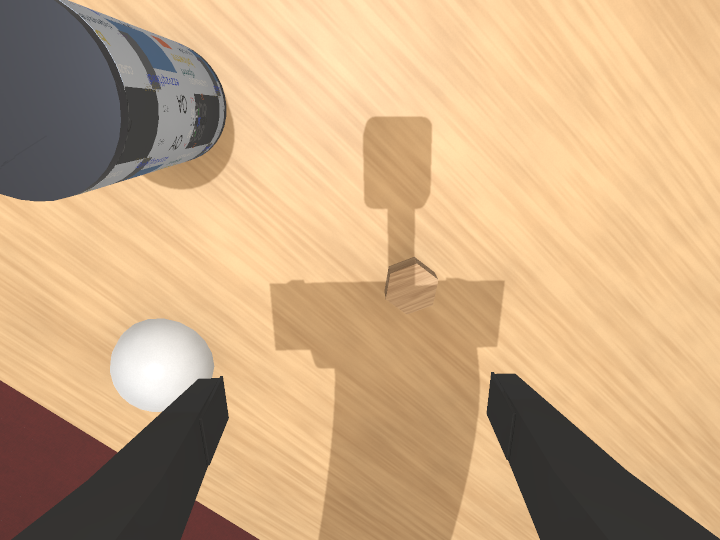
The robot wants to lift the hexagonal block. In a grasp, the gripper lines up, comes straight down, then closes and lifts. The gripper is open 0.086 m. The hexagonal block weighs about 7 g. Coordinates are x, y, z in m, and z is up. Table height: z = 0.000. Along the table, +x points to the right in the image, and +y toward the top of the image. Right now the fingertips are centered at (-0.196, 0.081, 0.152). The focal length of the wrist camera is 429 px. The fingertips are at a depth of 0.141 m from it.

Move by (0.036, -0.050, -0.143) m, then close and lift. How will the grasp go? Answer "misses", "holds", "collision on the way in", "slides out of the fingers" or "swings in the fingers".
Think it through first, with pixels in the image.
Open fingertips: (345, 326) and (471, 324)
Their height above the table: 0.009 m
Way in: clear.
Between the pads: nothing. They close 0.002 m to the side of it.
Answer: misses

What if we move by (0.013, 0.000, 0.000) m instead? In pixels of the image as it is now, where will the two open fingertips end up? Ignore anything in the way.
(266, 396) and (528, 392)

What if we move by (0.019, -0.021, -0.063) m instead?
(306, 351) and (484, 348)

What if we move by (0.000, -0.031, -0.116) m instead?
(285, 319) and (426, 317)

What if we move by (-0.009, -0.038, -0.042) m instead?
(241, 409) and (432, 406)

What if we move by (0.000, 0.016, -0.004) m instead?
(224, 347) and (489, 343)

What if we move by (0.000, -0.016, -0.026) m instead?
(248, 391) and (465, 388)

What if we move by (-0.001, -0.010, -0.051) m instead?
(258, 343) and (450, 340)

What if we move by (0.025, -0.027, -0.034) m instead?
(315, 399) and (517, 396)
